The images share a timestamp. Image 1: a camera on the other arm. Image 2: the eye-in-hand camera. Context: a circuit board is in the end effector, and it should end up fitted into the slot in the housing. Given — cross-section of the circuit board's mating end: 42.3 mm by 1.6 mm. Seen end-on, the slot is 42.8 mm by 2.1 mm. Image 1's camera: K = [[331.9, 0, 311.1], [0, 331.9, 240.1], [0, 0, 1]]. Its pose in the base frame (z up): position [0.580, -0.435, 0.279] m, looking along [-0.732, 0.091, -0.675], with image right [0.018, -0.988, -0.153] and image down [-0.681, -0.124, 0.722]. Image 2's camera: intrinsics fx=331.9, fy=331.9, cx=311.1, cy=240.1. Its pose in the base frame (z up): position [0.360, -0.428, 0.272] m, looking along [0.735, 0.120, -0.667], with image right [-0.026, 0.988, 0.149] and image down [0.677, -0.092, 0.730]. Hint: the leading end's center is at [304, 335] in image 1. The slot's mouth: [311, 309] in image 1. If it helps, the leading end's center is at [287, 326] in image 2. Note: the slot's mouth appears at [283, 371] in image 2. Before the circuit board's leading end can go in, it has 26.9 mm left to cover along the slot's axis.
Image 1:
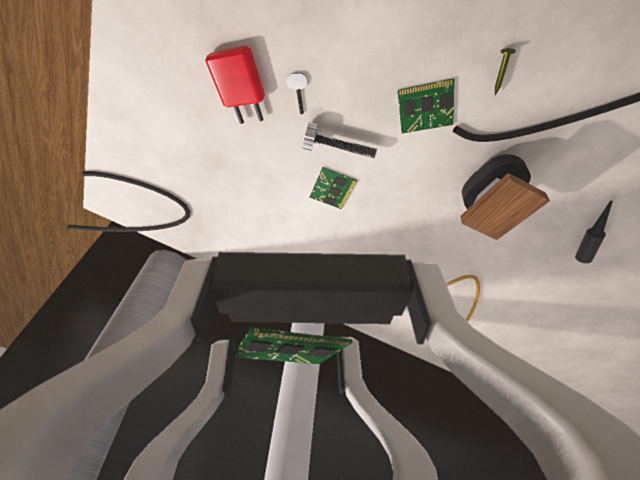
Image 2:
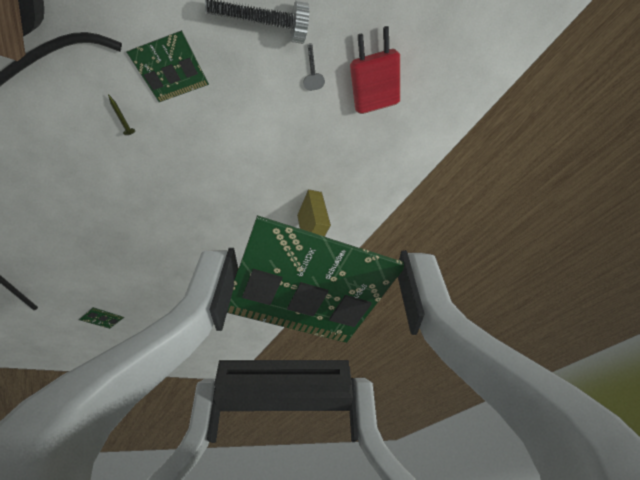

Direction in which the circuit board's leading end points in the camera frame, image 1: [0.36, -0.52, -0.78]
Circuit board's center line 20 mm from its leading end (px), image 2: [309, 286]
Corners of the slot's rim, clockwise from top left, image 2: [226, 369], [339, 369], [340, 374], [225, 374]
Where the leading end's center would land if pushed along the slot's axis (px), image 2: [290, 364]
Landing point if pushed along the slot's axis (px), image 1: [303, 301]
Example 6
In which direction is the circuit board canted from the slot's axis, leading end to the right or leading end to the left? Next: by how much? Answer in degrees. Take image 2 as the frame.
21° left
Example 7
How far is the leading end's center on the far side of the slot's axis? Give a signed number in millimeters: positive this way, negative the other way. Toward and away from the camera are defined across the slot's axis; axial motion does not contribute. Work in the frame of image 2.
2
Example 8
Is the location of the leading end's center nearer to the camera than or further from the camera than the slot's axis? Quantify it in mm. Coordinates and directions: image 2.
2 mm further
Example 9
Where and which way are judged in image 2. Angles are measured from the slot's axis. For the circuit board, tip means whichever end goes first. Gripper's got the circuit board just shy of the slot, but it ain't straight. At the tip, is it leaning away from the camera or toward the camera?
Toward
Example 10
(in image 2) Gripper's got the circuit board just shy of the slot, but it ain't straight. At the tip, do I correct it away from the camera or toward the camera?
Away
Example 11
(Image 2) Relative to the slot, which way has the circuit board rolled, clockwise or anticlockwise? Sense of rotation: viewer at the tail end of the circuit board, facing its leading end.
Clockwise
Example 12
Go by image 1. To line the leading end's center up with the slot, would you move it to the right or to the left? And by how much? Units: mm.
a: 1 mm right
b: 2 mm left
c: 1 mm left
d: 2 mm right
d
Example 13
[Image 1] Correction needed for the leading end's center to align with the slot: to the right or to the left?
Right
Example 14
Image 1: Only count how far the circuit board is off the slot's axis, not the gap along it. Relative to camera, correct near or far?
Near
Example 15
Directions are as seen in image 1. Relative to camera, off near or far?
Far
